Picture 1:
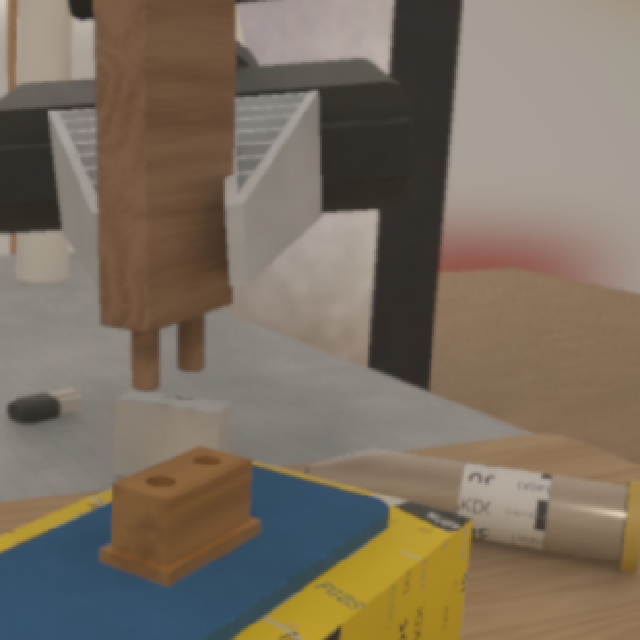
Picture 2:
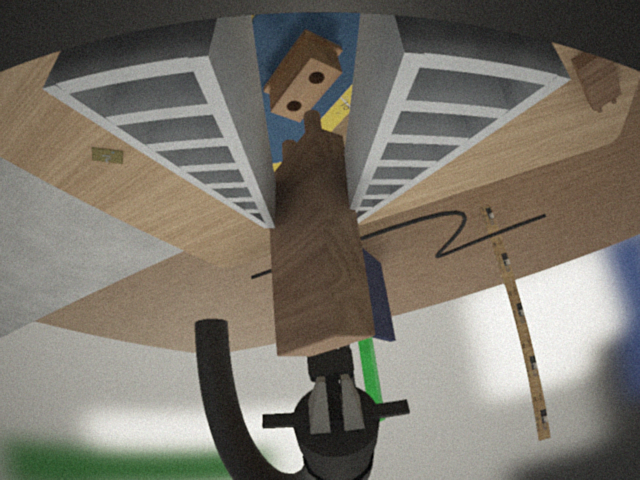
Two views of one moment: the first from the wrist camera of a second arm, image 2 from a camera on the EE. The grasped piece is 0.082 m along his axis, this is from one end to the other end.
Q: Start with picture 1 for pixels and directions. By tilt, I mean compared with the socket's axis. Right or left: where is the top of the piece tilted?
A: left

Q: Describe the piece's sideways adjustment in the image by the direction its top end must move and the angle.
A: Right, 2°

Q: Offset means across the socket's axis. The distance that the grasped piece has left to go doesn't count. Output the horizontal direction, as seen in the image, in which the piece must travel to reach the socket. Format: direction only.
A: right
